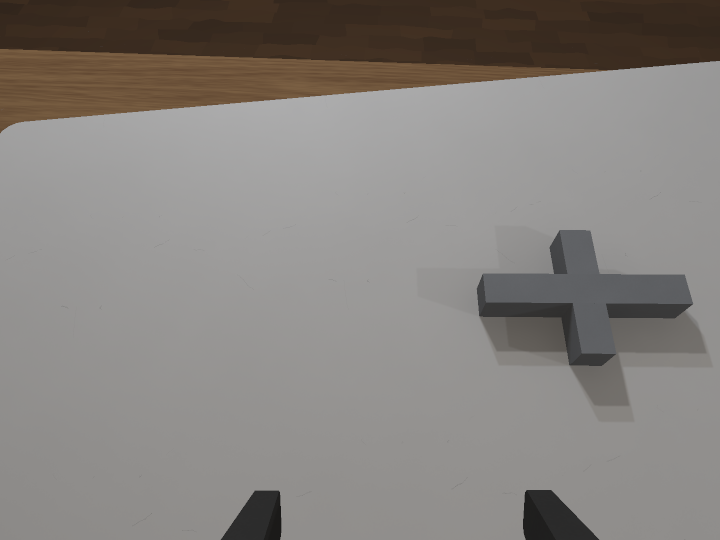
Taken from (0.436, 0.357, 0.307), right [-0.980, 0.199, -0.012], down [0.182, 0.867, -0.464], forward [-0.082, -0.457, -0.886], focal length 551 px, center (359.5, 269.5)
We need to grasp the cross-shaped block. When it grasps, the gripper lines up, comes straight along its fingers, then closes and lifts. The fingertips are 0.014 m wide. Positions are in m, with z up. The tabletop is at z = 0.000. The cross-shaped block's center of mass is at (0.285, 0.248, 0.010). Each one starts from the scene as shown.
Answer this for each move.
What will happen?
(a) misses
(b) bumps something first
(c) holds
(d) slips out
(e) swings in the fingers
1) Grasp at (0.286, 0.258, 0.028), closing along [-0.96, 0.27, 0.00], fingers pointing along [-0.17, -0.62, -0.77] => a
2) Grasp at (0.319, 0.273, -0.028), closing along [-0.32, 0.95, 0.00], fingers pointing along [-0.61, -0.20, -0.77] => b
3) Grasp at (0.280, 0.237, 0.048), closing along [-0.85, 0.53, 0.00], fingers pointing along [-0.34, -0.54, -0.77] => a
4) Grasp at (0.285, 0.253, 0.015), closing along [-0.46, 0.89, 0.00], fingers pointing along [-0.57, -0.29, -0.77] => d
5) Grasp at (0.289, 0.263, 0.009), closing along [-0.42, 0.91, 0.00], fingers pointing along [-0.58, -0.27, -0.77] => b
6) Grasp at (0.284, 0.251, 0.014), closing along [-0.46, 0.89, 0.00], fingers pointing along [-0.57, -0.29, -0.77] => d
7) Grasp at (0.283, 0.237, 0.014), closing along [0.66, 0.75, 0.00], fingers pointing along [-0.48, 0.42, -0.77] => c
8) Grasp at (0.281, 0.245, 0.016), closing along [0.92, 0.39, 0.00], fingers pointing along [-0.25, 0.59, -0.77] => b
